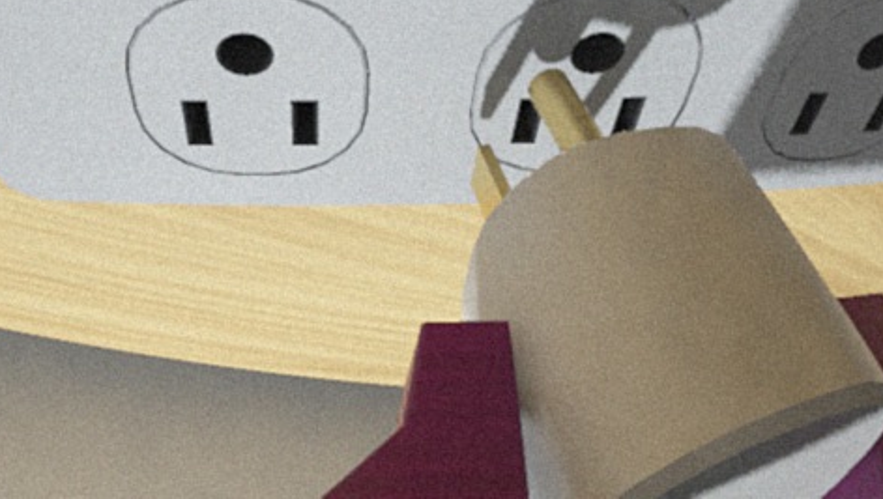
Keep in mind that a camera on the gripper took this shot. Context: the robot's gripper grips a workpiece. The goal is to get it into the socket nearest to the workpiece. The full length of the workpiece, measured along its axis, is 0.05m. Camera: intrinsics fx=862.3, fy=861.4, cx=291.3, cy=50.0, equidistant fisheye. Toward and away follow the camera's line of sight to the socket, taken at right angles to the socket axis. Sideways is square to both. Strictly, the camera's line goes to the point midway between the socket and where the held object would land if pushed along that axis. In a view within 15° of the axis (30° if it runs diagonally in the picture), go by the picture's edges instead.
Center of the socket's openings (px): (587, 90)
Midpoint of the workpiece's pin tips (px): (537, 123)
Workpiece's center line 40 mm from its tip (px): (688, 419)
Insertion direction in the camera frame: [0.03, -0.67, 0.74]
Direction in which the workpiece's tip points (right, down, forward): [-0.14, -0.58, 0.80]
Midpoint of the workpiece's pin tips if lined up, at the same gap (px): (592, 108)

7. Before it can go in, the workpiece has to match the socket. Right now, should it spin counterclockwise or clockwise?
counterclockwise

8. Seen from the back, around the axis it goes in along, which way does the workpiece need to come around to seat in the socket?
Counterclockwise

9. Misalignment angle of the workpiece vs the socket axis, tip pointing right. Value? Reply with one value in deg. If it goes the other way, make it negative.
-11

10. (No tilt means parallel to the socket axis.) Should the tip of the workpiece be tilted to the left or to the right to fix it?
The tip should be tilted to the right.

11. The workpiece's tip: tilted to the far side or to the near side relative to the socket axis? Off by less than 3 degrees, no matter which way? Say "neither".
neither
